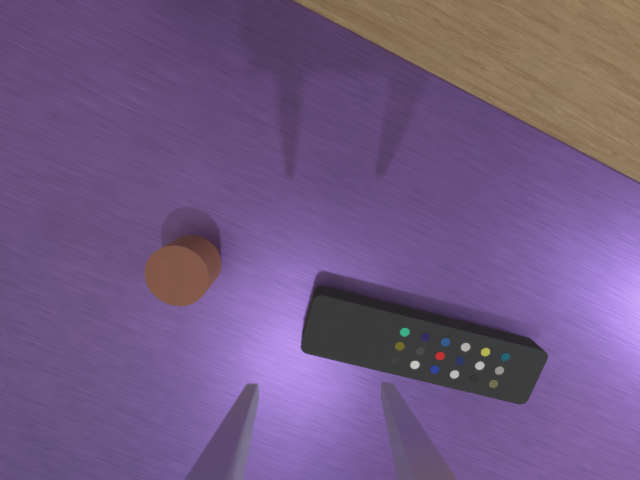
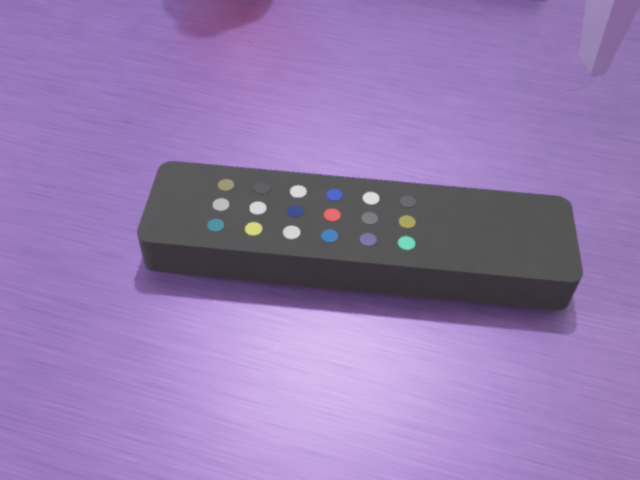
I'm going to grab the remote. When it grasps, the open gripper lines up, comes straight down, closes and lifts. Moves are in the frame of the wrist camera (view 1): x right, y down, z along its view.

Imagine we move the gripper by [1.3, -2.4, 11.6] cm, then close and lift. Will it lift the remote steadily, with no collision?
No
